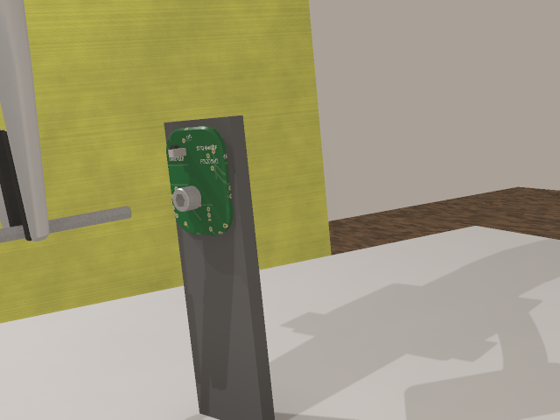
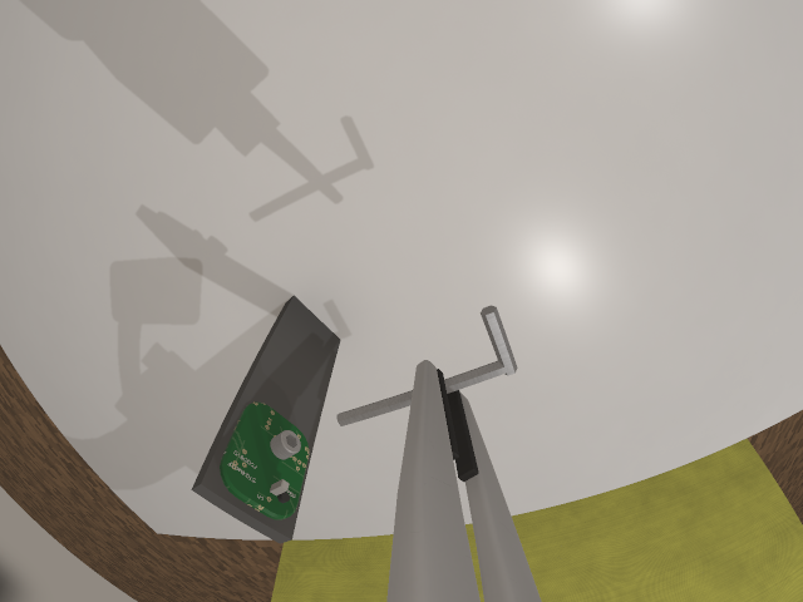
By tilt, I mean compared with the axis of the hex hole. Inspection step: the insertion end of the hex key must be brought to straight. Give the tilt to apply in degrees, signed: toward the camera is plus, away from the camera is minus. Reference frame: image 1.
-16°

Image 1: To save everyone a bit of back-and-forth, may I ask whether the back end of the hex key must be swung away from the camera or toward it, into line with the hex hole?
Toward

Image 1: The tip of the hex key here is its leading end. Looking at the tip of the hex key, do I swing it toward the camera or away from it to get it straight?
Away

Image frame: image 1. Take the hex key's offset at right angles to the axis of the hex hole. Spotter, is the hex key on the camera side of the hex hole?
No

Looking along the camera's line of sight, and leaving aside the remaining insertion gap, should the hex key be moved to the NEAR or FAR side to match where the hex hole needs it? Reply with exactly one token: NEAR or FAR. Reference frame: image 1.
NEAR
